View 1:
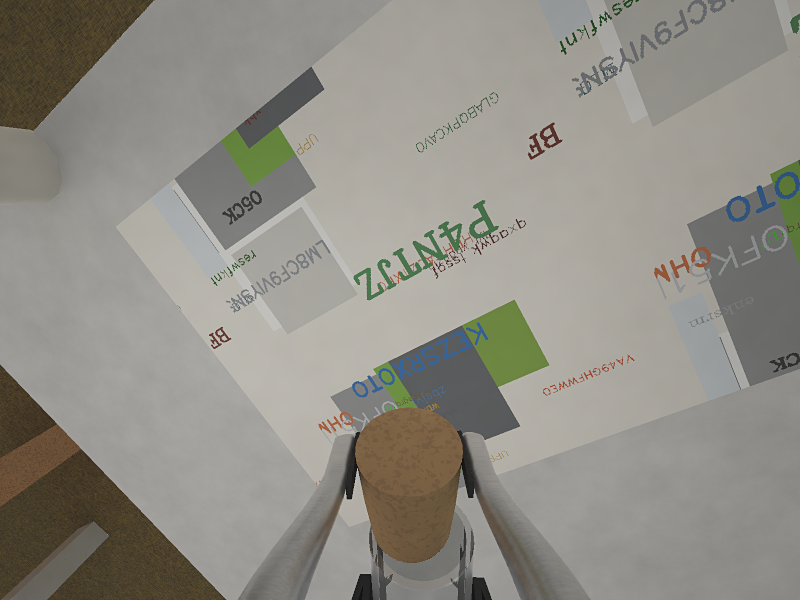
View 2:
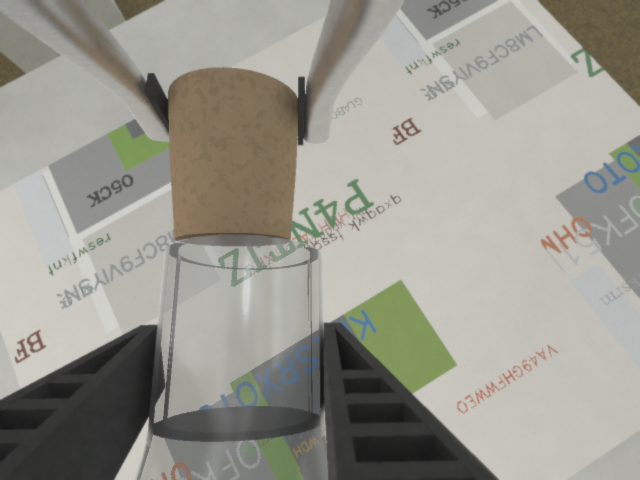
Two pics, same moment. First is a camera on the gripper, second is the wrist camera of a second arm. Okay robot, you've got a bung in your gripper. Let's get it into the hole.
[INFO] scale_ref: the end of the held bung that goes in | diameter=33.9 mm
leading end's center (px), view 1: (411, 518)
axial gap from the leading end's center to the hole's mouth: 4.7 mm
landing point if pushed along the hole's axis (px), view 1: (411, 527)
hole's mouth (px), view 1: (421, 532)
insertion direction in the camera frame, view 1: [0.02, 0.96, 0.29]
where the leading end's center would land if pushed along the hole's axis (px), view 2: (233, 257)
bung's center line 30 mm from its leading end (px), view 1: (409, 465)
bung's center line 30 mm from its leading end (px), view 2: (235, 134)
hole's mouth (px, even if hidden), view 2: (246, 255)
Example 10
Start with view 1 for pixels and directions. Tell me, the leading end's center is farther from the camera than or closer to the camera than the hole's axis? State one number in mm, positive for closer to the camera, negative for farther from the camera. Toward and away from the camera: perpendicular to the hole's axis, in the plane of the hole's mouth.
-2.1
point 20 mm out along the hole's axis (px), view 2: (248, 185)
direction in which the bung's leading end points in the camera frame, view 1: [0.03, 0.90, 0.43]
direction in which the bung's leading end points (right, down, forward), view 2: [0.01, 0.99, -0.11]
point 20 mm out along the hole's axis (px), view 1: (420, 491)
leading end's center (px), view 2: (234, 240)
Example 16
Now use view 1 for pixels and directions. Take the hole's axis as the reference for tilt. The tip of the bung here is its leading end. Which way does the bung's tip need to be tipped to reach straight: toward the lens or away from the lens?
Toward the lens, by 9°.
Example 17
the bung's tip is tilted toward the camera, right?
no
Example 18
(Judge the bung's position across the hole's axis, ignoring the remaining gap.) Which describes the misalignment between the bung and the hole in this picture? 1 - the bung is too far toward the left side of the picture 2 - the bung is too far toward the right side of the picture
1
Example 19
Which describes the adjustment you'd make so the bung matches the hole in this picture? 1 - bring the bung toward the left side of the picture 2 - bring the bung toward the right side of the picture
2
